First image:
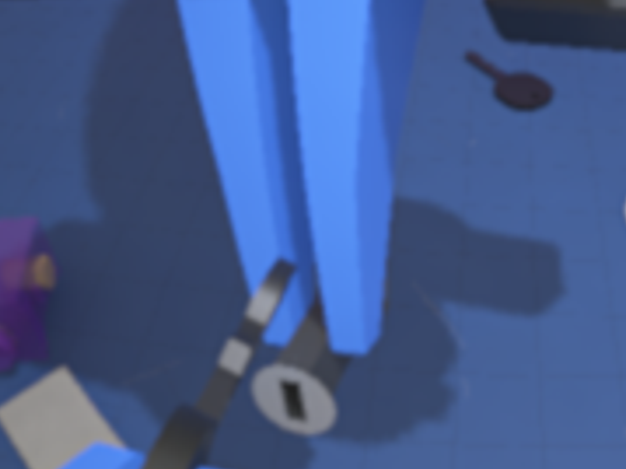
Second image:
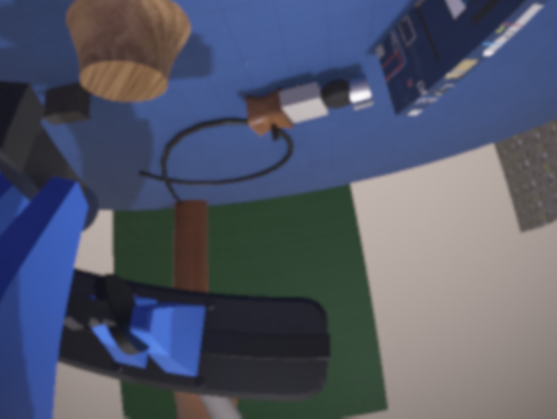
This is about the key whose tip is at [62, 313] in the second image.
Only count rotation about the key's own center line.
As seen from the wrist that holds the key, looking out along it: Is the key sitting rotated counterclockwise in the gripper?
No
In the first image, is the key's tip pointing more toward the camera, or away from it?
Away
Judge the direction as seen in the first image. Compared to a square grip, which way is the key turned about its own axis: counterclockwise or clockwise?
Clockwise
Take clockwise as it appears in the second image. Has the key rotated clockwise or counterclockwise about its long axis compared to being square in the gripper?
Counterclockwise
